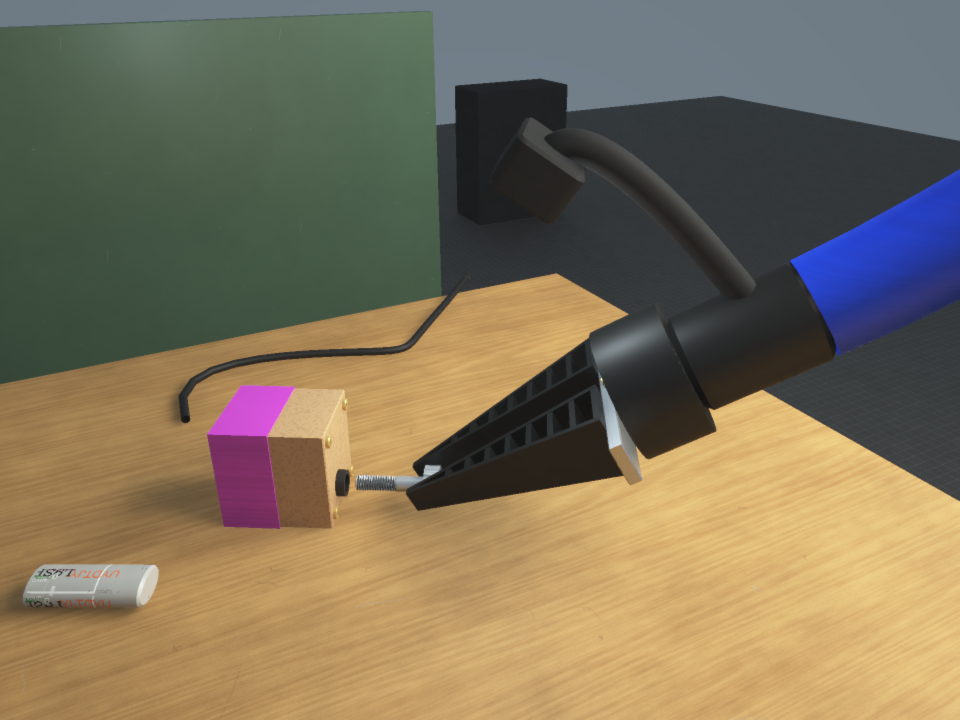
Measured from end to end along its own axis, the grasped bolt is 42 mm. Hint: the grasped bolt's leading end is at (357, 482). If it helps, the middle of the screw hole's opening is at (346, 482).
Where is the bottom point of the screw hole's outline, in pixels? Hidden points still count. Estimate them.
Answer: (346, 492)
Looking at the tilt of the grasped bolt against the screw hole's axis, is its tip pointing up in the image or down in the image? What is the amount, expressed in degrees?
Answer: 0 degrees
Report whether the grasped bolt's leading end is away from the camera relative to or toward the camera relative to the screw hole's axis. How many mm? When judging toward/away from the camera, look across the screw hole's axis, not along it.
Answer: Can't tell exactly from this view: somewhere between 4.0 mm toward and 6.0 mm away. I'd look again from closer, or from another side.
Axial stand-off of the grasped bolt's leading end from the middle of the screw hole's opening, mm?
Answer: 5.0 mm
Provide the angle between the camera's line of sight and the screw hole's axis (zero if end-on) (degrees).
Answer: 77 degrees
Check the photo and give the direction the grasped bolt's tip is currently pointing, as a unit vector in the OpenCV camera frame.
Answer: [-1.00, -0.02, 0.06]
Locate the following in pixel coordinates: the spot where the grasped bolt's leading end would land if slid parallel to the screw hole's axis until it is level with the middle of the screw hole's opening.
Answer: (347, 482)
